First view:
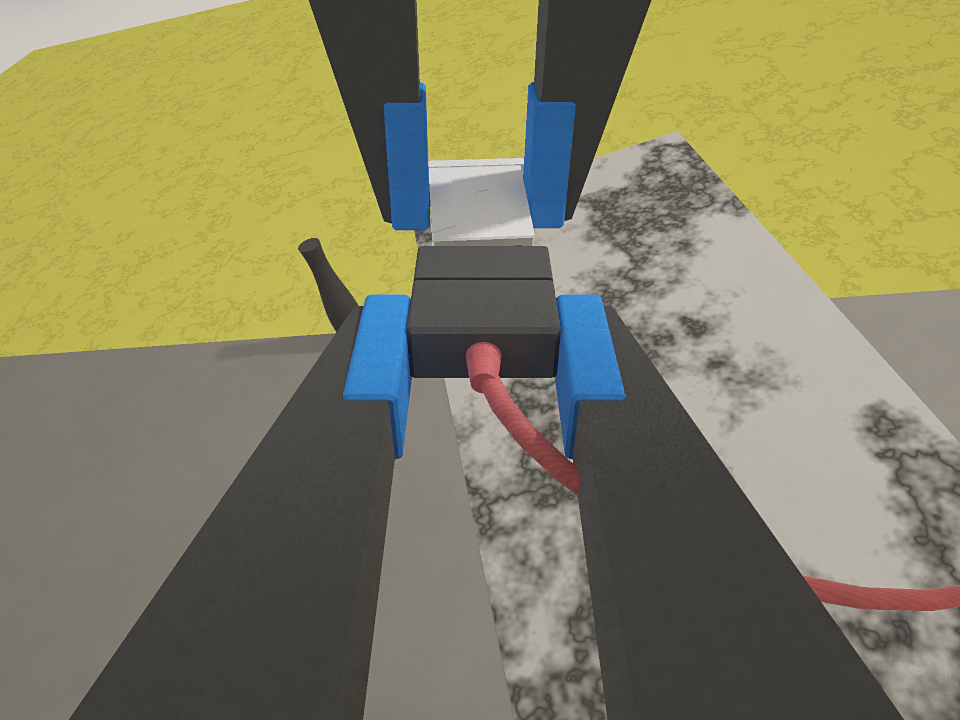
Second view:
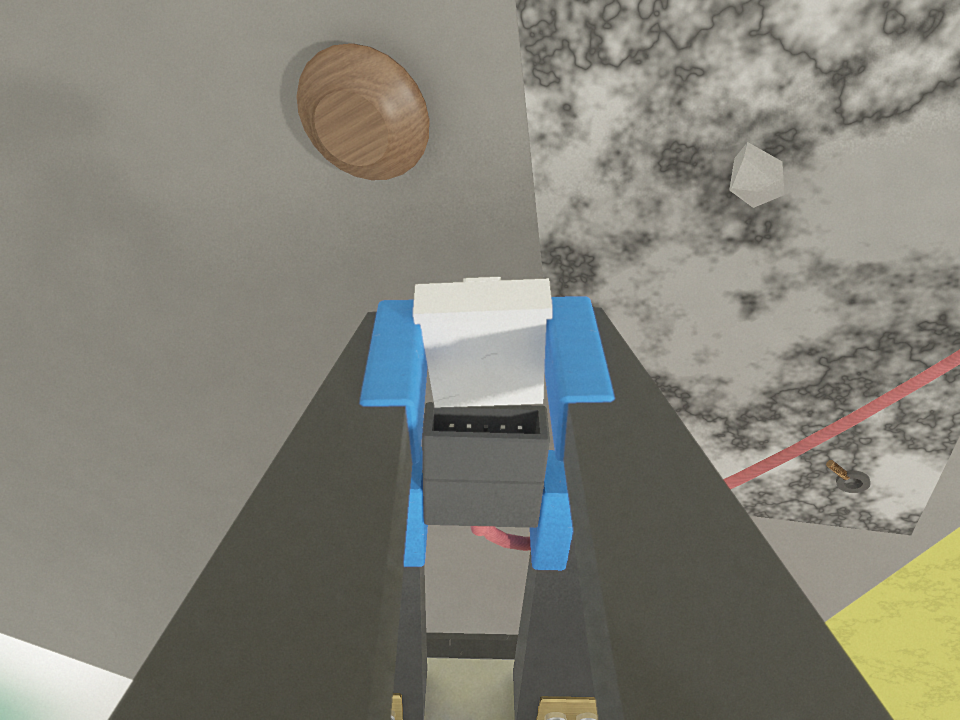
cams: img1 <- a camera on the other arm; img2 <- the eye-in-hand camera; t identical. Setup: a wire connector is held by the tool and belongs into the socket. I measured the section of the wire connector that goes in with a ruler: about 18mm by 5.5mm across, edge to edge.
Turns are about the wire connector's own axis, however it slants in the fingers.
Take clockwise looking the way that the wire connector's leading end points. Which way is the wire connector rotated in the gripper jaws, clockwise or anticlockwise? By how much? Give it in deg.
0°
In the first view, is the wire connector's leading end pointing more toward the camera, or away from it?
Toward
